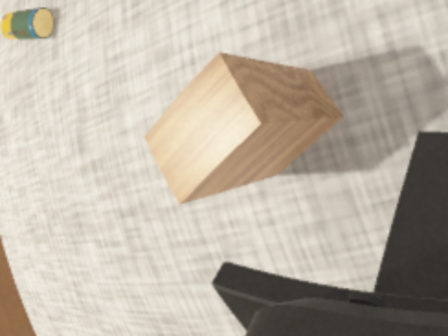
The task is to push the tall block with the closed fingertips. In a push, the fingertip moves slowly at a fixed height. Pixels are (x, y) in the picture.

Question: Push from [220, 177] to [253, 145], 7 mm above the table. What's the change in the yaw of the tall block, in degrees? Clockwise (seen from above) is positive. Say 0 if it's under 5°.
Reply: 0
